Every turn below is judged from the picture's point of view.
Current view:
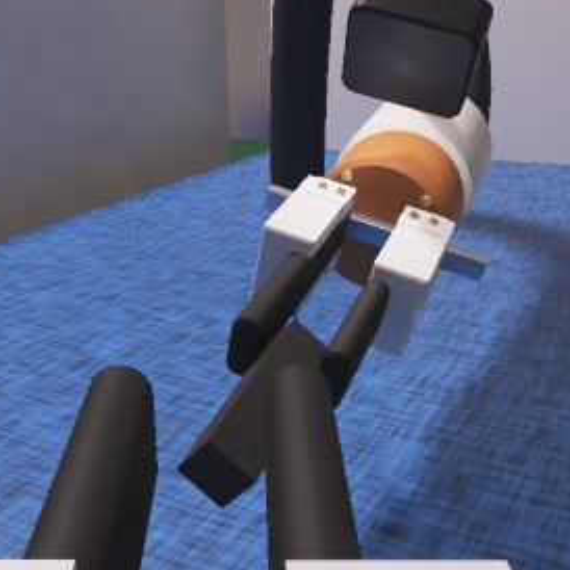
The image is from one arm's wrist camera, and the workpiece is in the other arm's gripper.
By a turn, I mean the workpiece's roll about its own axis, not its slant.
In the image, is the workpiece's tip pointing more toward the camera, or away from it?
toward
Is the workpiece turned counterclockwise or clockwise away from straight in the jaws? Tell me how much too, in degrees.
27 degrees clockwise
